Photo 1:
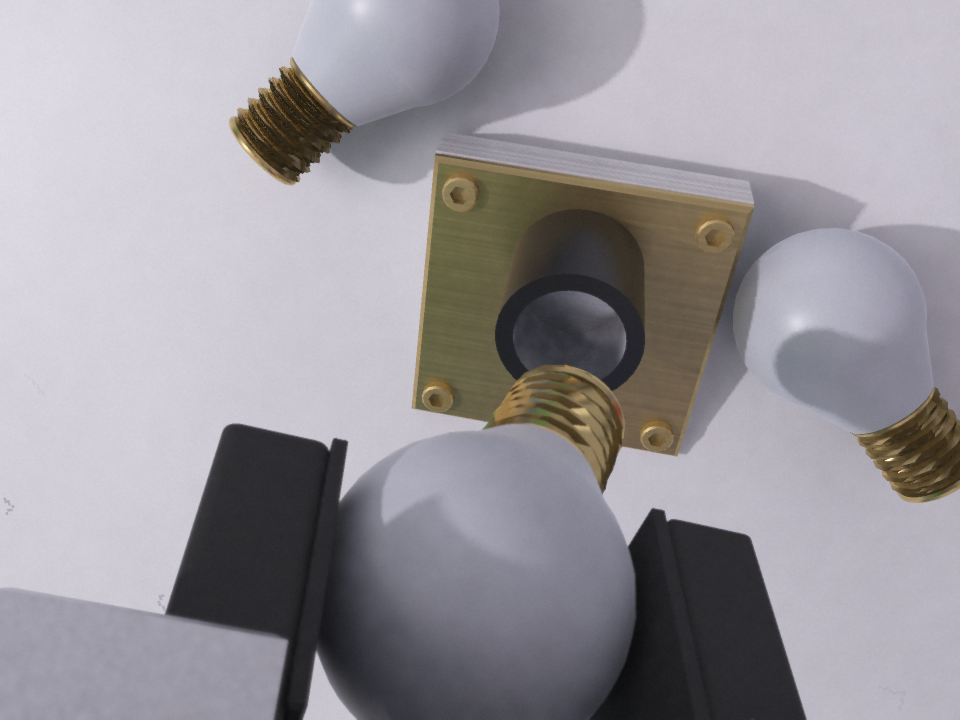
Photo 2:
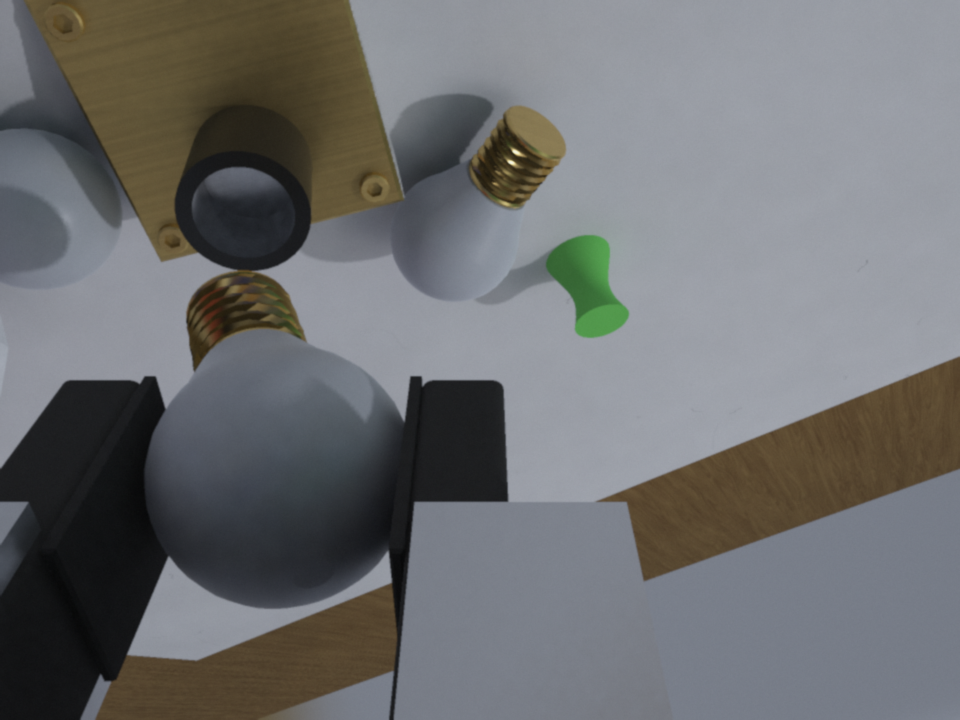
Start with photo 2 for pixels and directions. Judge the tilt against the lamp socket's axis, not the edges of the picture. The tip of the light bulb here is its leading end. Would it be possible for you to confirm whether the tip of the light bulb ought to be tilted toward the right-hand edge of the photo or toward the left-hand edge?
It ought to be tilted toward the right-hand edge.
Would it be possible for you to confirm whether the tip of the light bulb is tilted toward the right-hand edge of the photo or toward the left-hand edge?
It is tilted toward the left-hand edge.
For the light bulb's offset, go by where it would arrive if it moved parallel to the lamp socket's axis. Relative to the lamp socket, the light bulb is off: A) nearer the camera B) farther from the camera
B
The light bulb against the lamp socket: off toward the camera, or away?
away
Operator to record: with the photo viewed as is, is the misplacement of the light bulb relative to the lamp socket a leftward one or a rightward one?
Rightward
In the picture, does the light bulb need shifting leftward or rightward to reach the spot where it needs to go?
It needs shifting leftward.
